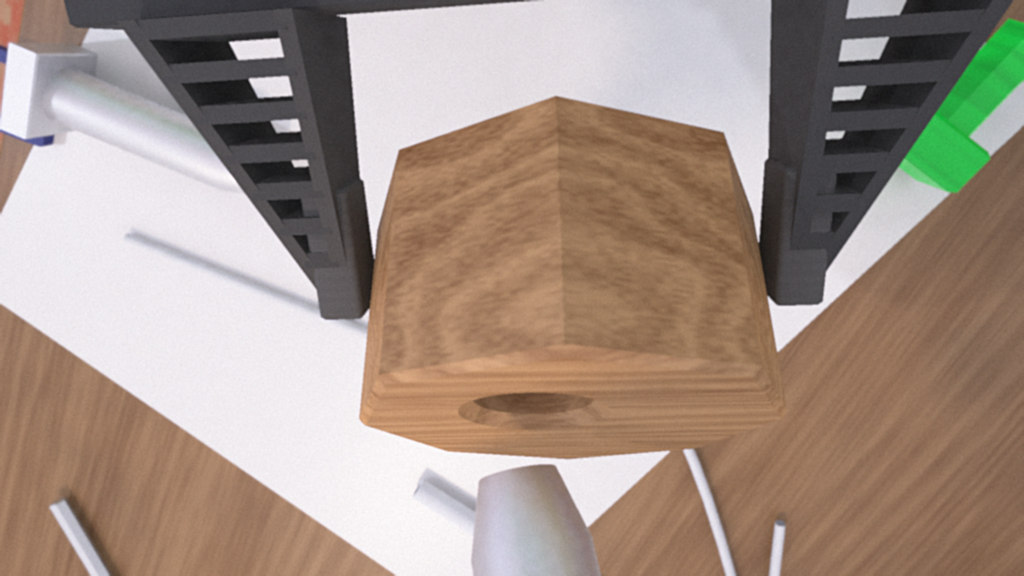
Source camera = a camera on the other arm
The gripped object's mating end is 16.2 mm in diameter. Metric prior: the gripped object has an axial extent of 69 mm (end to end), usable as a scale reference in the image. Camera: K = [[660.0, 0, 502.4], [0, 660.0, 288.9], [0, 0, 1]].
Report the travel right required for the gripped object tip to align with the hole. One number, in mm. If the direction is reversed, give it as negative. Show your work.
Leading end at (517, 474), hole at (533, 412)
Gap along the axis ≈ 7.5 mm
Pushed straight in, it lands at (517, 419)
Its miss has a component of 16.2 px left
Scale that way ≈ 7.18 px/mm
Offset = 16.2 / 7.18 = 2.3 mm
Answer: 2.3
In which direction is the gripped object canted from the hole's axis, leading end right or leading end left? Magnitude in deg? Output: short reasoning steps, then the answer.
Leading end at (517, 474)
10 mm back along its center line: (531, 550)
If it were straight, that would be at (517, 552)
The difference has a component of 14.2 px right
At about 7.63 px/mm, that's 14.2 / 7.63 = 1.9 mm
Its tail end leans asin(1.9 / 10) = 11° that way, so its leading end points left
Answer: left, 11 degrees
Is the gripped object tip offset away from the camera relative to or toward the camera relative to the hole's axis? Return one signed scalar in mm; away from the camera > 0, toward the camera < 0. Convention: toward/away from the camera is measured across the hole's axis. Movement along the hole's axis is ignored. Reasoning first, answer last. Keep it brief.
Leading end at (517, 474), hole at (533, 412)
Gap along the axis ≈ 7.5 mm
Pushed straight in, it lands at (517, 419)
Its miss has a component of 6.9 px away from the camera
Scale that way ≈ 1.7 px/mm
Offset = 6.9 / 1.7 = 4.1 mm
Answer: 4.1
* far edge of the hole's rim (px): (533, 426)
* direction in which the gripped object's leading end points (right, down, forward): [-0.18, -0.89, 0.42]
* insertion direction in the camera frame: [0.01, -0.91, 0.41]
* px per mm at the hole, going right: 7.3
